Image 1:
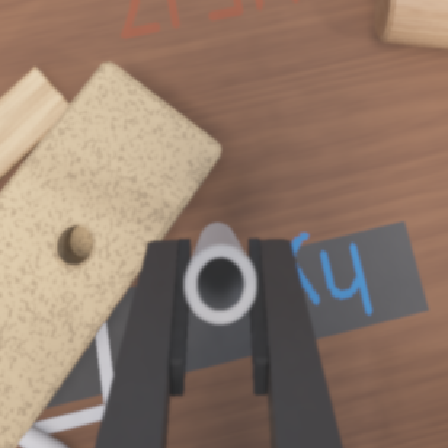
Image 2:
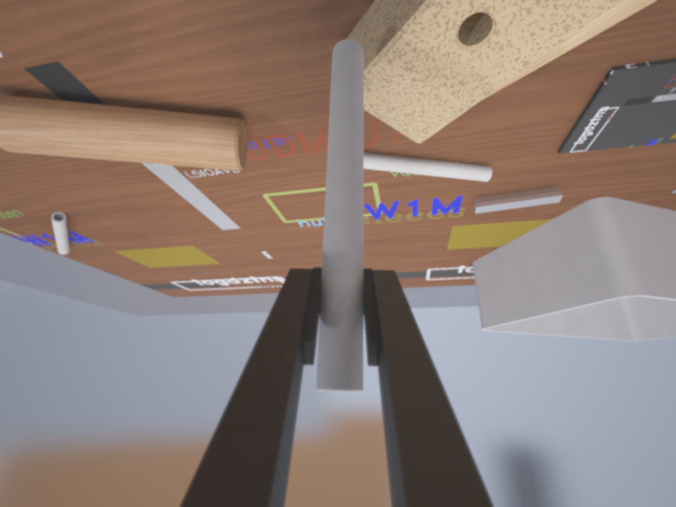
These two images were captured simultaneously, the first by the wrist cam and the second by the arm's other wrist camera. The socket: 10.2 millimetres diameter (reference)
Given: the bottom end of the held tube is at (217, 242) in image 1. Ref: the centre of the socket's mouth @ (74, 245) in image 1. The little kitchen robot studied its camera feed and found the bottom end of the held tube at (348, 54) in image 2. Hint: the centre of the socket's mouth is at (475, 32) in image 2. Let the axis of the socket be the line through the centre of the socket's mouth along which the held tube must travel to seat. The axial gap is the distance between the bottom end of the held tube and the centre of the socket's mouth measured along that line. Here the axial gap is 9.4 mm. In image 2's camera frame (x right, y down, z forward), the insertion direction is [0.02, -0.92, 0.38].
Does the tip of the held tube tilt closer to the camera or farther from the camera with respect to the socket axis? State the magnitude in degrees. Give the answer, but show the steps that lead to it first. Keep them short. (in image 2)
Tip at (348, 54)
50 mm back along its center line: (344, 197)
If it were straight, that would be at (345, 193)
The difference has a component of 3.5 px farther from the camera
At about 2.42 px/mm, that's 3.5 / 2.42 = 1.4 mm
Its tail end leans asin(1.4 / 50) = 2° that way, so its tip points closer to the camera
Final answer: Closer, 2°
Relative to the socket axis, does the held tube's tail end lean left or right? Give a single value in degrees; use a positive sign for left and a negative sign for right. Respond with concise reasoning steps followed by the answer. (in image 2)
Tip at (348, 54)
50 mm back along its center line: (344, 197)
If it were straight, that would be at (345, 193)
The difference has a component of 3.0 px left
At about 3.91 px/mm, that's 3.0 / 3.91 = 0.8 mm
Its tail end leans asin(0.8 / 50) = 1° that way, so its tip points right
Final answer: 1
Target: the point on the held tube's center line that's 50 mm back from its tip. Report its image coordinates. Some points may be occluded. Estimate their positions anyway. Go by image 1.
(218, 257)
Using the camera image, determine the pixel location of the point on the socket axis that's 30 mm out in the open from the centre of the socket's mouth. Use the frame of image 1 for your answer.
(47, 258)
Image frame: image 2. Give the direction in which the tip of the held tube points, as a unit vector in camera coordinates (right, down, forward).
[0.02, -0.94, 0.35]
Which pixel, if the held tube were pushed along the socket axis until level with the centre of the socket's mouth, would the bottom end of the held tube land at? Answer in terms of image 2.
(348, 34)
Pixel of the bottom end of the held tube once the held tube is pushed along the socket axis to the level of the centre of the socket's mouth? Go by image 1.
(217, 238)
